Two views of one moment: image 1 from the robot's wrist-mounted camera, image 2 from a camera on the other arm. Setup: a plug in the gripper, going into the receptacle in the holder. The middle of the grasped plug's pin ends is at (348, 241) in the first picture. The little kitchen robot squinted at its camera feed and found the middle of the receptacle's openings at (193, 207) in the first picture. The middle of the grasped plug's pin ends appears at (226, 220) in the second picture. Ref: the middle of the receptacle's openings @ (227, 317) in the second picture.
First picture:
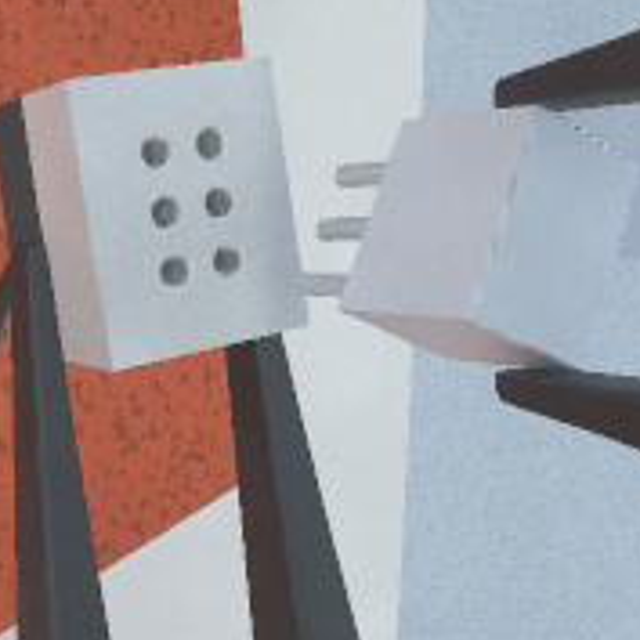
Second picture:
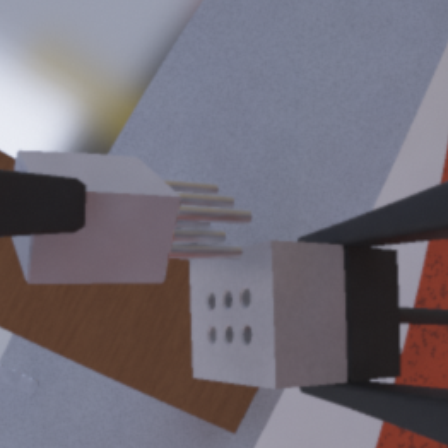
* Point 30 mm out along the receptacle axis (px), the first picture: (395, 193)
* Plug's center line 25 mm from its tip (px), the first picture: (534, 239)
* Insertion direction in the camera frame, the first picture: [-0.49, -0.05, 0.87]
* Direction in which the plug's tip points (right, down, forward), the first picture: [-0.49, -0.05, 0.87]
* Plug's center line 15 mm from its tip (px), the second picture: (122, 214)
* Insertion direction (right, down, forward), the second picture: [0.89, -0.05, 0.45]
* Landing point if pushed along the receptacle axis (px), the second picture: (242, 221)
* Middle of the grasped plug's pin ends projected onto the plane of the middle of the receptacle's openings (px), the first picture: (332, 241)

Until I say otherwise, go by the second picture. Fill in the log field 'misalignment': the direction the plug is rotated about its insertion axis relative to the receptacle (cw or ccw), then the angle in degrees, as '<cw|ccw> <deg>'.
cw 32

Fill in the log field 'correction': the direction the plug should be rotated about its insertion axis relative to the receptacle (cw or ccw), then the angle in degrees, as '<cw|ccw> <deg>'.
ccw 32

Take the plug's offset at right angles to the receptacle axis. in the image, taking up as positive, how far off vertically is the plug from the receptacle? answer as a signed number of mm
+13.7 mm

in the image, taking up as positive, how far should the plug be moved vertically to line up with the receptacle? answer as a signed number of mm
-13.7 mm

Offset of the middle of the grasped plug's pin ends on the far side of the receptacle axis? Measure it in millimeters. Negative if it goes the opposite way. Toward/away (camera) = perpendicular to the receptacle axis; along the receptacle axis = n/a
-3.7

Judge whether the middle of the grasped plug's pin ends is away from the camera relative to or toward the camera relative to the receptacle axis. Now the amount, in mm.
Toward, 3.7 mm

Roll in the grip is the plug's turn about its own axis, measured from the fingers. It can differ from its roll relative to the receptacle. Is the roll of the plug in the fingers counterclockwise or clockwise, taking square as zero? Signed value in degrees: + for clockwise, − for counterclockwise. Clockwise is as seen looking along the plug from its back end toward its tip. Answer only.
23
